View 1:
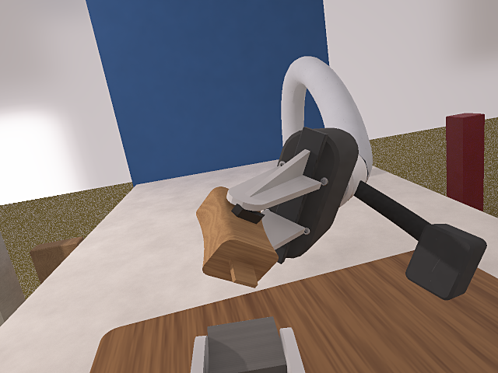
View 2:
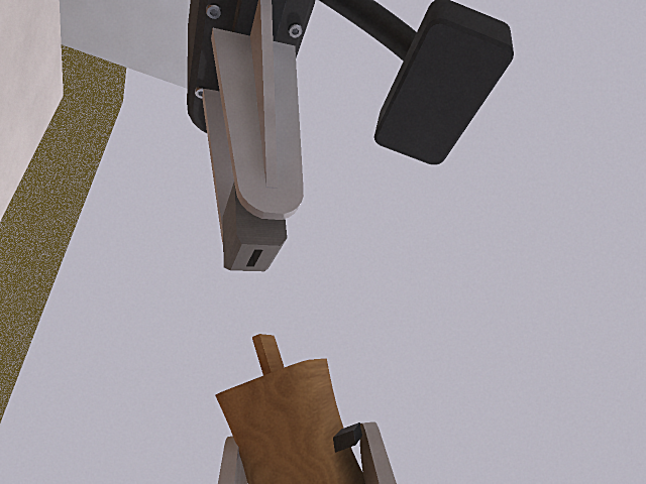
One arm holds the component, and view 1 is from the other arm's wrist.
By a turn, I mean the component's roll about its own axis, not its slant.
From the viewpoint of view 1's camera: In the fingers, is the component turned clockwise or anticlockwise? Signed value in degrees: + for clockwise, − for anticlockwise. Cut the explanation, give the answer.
16

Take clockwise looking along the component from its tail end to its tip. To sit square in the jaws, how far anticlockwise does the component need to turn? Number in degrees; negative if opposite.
-16

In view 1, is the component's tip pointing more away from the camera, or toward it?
Toward

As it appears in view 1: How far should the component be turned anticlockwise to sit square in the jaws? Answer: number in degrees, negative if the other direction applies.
16
